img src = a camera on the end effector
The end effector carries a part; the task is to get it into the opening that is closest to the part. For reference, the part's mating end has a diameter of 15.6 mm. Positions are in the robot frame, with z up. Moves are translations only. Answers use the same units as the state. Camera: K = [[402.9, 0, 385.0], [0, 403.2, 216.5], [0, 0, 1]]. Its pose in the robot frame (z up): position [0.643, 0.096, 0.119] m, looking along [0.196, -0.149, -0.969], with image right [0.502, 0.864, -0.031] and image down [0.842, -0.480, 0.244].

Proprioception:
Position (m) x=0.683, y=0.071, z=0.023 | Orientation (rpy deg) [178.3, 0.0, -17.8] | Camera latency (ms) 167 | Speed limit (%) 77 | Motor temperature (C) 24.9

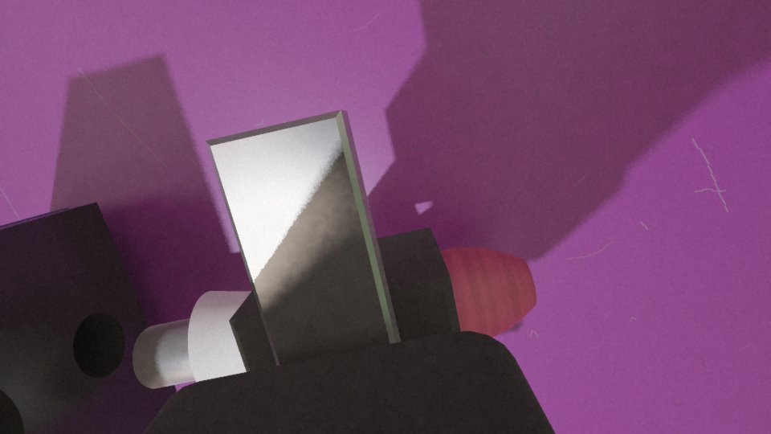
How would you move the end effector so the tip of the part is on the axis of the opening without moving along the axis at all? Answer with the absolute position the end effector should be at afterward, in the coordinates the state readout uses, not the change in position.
x=0.676, y=0.073, z=0.024
